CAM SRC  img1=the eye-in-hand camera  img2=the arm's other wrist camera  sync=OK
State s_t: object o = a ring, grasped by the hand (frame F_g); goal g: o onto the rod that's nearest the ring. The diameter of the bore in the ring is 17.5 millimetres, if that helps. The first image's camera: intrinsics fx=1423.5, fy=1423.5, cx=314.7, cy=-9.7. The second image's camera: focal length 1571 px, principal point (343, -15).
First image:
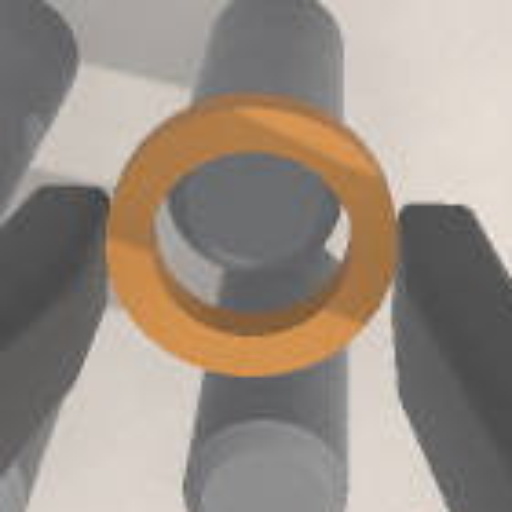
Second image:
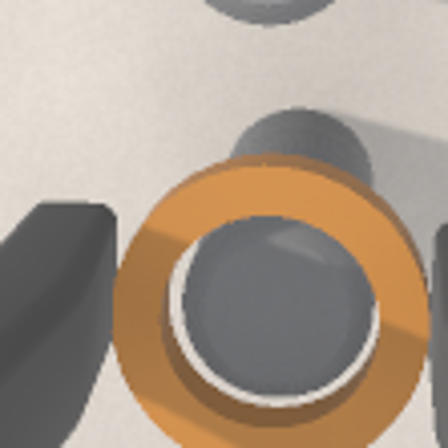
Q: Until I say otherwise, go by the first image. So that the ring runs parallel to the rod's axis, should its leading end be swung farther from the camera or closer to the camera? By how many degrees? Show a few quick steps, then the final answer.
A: Leading end at (252, 225)
10 mm back along its center line: (250, 276)
If it were straight, that would be at (245, 278)
The difference has a component of 2.7 px closer to the camera
At about 10.84 px/mm, that's 2.7 / 10.84 = 0.2 mm
Its rear end leans asin(0.2 / 10) = 1° that way, so its leading end points farther from the camera
=> closer, 1°

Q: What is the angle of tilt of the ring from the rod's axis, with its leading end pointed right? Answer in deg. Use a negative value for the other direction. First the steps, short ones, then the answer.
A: Leading end at (252, 225)
10 mm back along its center line: (250, 276)
If it were straight, that would be at (245, 278)
The difference has a component of 5.3 px right
At about 12.04 px/mm, that's 5.3 / 12.04 = 0.4 mm
Its rear end leans asin(0.4 / 10) = 2° that way, so its leading end points left
=> -2

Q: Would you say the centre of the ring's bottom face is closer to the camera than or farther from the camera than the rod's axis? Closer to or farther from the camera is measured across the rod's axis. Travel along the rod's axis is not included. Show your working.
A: The first image: leading end at (252, 225), rod at (253, 203)
The second image: leading end at (274, 304), rod at (276, 313)
Let g be the gap along the axis, d the offset away from the first image's camera, and s the offset to the right in the first image
s ≈ 0.2 mm
In the first image it looks 1.9 mm out along the axis: 0.43 g + 0.9 d = 1.9
In the second image it looks -0.7 mm out along the axis: 0.34 g - 0.94 d + 0.02 s = -0.7
Solving: g = 1.6 mm, d = 1.3 mm
=> farther
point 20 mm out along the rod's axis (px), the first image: (236, 314)
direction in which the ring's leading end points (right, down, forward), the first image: [-0.02, -0.27, 0.96]
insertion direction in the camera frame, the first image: [0.02, -0.28, 0.96]
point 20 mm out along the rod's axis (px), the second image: (260, 410)
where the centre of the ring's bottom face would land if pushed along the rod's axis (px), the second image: (276, 297)
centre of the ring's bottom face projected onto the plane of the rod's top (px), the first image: (254, 217)
